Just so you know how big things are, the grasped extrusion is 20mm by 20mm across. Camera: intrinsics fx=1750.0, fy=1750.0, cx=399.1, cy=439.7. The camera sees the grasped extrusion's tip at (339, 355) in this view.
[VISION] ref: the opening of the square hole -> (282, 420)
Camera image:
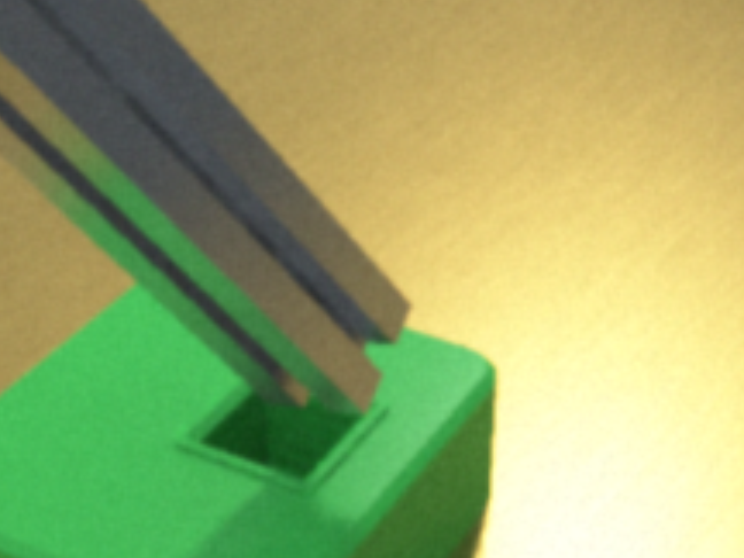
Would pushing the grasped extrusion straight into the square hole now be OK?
No. Swing the grasped extrusion's upper end 30.2° right and 16.3° away from the camera, pivoting on its leading end. Shift the grasped extrusion 9.7 mm left and 5.1 mm away from the camera. Then push it straight in.

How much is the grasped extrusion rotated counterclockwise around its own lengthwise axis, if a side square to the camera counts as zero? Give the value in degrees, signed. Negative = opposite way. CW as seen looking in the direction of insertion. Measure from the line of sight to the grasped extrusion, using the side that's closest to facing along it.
30.4

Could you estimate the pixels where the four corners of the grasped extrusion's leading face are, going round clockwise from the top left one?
(315, 298), (412, 305), (366, 415), (268, 403)

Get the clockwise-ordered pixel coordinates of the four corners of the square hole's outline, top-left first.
(197, 435), (263, 371), (365, 406), (303, 473)

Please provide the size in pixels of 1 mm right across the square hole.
6.0

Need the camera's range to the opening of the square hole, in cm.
29.3 cm

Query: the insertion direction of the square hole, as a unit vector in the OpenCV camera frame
[0.00, 0.78, 0.62]

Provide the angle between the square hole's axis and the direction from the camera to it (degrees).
52.4

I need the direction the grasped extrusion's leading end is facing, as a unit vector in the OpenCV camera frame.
[0.48, 0.48, 0.73]

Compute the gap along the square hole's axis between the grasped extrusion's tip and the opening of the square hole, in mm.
16.7

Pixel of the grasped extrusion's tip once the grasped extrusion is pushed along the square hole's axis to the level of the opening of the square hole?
(341, 437)

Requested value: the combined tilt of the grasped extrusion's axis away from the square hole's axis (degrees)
34.0
